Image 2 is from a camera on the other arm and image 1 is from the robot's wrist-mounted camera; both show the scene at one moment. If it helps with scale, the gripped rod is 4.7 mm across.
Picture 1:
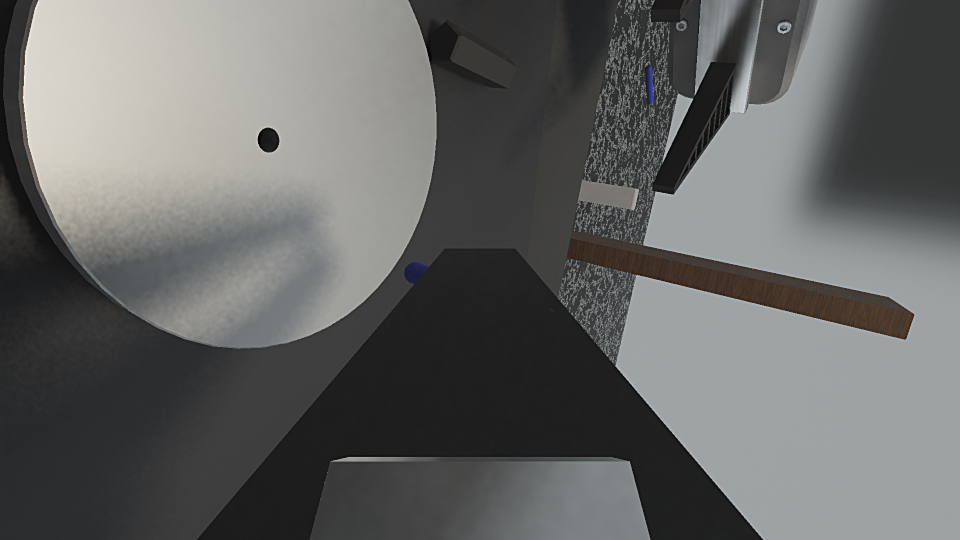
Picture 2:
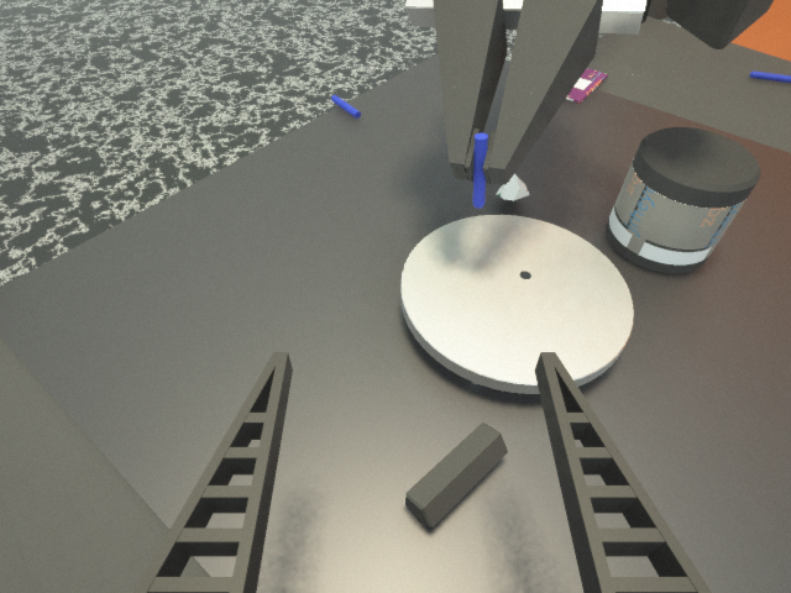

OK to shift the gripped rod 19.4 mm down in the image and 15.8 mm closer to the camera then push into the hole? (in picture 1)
Not yet. That move goes the wrong way. Tilt the gripped rod's rear end 5° up in the image and 3° closer to the camera, pivoting on its tip. Shift the gripped rod 19.4 mm up in the image and 15.8 mm closer to the camera. Then push it straight in.
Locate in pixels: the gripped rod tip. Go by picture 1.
(406, 269)
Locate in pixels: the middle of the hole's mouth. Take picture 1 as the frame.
(268, 140)
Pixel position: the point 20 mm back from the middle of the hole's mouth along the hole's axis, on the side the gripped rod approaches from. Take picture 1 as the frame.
(334, 151)
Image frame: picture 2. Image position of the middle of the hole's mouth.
(525, 275)
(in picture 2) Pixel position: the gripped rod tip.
(478, 207)
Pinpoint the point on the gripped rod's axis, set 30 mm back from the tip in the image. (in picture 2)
(481, 137)
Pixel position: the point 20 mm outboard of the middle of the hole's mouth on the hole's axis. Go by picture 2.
(535, 240)
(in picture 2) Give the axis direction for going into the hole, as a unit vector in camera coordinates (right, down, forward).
[-0.02, 0.67, 0.74]
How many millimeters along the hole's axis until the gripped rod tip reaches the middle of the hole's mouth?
31.0 mm
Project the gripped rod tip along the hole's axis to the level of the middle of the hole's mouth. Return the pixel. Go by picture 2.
(469, 262)
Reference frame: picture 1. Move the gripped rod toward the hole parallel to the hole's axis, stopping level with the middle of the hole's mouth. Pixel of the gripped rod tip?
(308, 239)
